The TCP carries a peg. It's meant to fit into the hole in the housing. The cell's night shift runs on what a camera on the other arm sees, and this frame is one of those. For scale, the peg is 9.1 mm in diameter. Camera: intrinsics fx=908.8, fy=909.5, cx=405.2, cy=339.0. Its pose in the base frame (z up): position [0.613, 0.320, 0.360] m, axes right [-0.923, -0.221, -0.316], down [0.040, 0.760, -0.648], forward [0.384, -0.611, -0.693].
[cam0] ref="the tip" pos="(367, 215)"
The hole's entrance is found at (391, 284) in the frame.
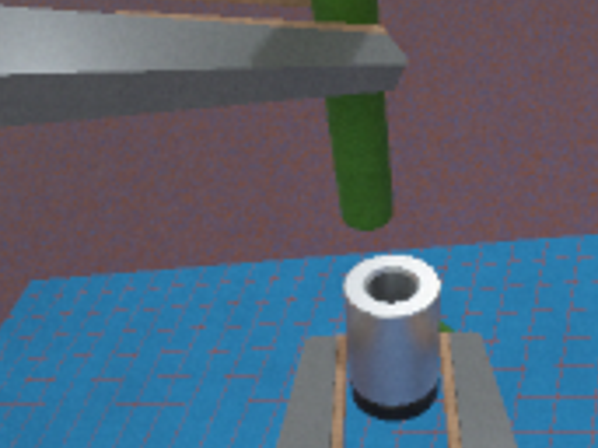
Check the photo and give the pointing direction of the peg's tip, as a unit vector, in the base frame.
[0.30, -0.06, -0.95]
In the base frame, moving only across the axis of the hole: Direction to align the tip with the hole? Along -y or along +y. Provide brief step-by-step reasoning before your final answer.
Move right ≈ 4.0 mm, along [-0.91, -0.26, -0.31]
Move farther from the camera ≈ 12.7 mm, along [0.29, -0.96, -0.04]
y: 4.0 × -0.26 + 12.7 × -0.96 = -13.2 mm
So: -y
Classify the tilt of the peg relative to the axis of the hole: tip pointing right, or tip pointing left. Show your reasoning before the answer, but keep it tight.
Tip at (367, 215)
30 mm back along its center line: (352, 72)
If it were straight, that would be at (360, 51)
The difference has a component of 8.2 px left
At about 6.77 px/mm, that's 8.2 / 6.77 = 1.2 mm
Its back end leans asin(1.2 / 30) = 2° that way, so its tip points right
So: right
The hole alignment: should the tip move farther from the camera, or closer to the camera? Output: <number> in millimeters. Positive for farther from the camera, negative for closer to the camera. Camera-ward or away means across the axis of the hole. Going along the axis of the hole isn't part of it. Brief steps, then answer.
Tip at (367, 215), hole at (391, 284)
Gap along the axis ≈ 26.3 mm
Pushed straight in, it lands at (373, 327)
Its miss has a component of 42.6 px closer to the camera
Scale that way ≈ 3.35 px/mm
Offset = 42.6 / 3.35 = 12.7 mm
So: 12.7
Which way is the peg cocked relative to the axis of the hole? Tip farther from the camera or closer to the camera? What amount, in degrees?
farther, 11°
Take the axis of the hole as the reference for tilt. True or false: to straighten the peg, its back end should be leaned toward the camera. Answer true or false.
false
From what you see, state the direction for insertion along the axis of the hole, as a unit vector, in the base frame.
[0.28, 0.13, -0.95]
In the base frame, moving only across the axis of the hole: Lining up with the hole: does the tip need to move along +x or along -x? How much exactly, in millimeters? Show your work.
Move right ≈ 4.0 mm, along [-0.91, -0.26, -0.31]
Move farther from the camera ≈ 12.7 mm, along [0.29, -0.96, -0.04]
x: 4.0 × -0.91 + 12.7 × 0.29 = 0.0 mm
So: 0.0 mm
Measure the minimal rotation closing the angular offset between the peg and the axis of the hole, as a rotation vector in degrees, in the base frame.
[10, 1, 3]
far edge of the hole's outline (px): (391, 268)
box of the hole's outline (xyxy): [367, 268, 416, 300]
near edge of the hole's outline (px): (392, 300)
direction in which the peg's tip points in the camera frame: [0.04, 0.58, 0.81]
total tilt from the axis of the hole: 11°
